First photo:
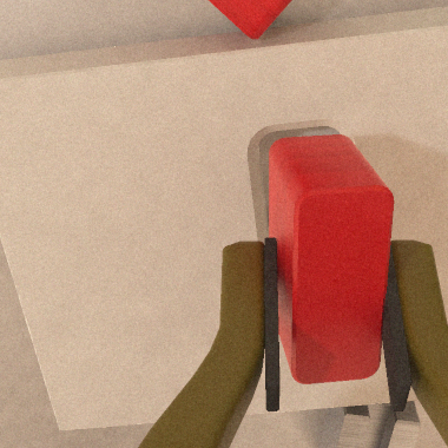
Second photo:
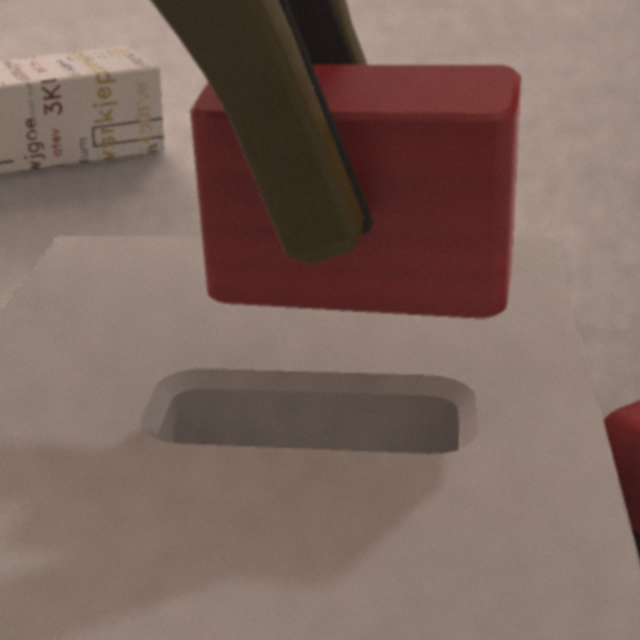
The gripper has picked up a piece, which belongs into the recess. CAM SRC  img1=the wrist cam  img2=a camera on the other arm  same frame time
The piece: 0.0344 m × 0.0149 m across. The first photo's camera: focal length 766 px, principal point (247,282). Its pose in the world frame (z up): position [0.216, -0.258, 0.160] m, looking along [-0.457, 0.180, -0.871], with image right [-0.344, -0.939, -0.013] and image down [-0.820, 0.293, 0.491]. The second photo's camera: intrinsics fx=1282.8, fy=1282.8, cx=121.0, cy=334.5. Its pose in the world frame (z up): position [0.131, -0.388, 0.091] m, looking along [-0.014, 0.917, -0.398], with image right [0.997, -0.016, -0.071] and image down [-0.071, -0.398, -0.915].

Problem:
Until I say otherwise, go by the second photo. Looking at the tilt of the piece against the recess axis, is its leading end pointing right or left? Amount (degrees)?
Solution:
right, 1 degree
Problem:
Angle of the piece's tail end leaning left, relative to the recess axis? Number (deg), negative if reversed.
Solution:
1
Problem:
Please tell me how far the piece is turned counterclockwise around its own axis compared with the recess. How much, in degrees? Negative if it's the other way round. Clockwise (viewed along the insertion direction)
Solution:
-6
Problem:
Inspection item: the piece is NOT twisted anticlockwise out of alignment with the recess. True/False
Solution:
True
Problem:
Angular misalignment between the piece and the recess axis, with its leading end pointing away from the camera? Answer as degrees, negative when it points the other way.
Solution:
8
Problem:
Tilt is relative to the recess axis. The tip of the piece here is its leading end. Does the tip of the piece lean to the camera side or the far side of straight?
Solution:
It leans to the far side, by 8°.
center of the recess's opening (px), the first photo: (306,218)
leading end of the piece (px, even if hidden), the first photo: (308,226)
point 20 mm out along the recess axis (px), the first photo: (312,264)
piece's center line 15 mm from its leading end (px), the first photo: (327,265)
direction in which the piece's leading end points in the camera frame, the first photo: [-0.13, -0.48, 0.86]
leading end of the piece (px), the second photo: (358,281)
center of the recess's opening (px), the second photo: (307,407)
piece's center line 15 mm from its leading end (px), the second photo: (355,165)
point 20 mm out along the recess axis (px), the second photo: (305,257)
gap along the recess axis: 16.9 mm
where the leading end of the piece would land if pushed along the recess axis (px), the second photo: (357,409)
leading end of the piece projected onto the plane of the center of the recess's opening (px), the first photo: (304,190)
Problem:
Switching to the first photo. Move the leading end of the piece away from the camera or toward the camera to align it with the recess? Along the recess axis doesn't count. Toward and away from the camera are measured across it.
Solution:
away
